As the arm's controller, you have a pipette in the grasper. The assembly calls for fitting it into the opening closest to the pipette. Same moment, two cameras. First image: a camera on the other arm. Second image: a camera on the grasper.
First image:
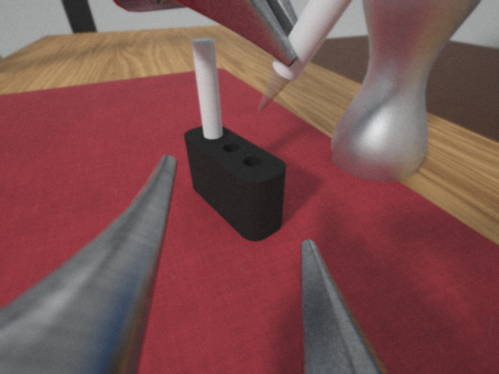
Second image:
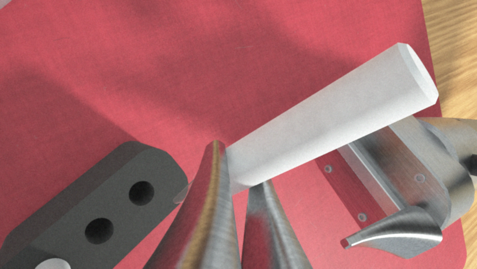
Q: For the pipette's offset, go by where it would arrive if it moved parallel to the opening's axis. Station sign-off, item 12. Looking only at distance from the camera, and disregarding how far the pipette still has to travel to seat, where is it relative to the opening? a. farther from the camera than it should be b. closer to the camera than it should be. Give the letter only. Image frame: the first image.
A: b

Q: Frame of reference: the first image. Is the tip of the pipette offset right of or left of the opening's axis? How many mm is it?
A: Right, 3.9 mm

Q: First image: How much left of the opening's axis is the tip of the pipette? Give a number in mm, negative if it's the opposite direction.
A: -3.9

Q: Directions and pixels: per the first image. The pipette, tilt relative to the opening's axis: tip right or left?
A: Left

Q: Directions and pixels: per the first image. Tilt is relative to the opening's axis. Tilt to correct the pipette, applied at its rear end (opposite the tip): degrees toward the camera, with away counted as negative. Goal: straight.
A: -18°

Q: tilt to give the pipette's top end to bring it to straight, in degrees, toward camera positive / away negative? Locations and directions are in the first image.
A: -18°

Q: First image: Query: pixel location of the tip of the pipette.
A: (259, 109)

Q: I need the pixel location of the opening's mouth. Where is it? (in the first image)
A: (252, 161)

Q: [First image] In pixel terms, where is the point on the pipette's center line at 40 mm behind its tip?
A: (311, 29)

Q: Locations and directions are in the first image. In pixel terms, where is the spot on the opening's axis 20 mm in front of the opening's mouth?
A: (251, 127)

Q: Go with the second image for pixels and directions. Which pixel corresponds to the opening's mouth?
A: (141, 193)

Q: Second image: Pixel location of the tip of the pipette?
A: (175, 200)

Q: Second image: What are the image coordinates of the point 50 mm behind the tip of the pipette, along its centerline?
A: (298, 135)

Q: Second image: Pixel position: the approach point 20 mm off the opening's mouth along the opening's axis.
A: (155, 206)

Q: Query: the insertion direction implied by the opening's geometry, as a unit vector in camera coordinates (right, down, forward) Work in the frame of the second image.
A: [-0.51, -0.06, 0.86]

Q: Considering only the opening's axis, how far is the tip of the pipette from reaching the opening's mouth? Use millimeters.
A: 30.2 mm

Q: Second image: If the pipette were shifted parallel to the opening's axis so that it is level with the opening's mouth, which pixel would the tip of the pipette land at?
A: (150, 182)

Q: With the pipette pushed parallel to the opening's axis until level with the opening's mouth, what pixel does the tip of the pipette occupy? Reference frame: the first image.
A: (259, 164)
